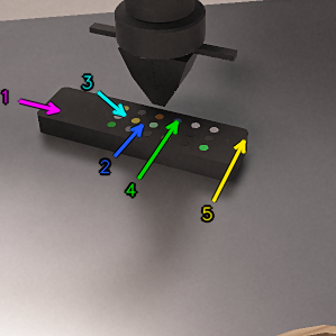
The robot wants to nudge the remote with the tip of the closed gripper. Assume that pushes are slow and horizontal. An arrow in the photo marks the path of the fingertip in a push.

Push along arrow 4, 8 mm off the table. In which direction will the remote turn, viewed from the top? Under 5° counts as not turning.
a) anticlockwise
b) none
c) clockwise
a
